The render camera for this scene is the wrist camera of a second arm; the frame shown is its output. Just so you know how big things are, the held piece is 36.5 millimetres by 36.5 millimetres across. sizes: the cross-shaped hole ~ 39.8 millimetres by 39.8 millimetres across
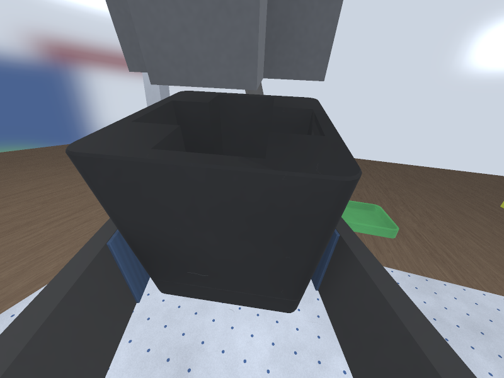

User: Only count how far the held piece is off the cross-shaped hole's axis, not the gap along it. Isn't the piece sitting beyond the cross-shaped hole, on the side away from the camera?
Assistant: Yes
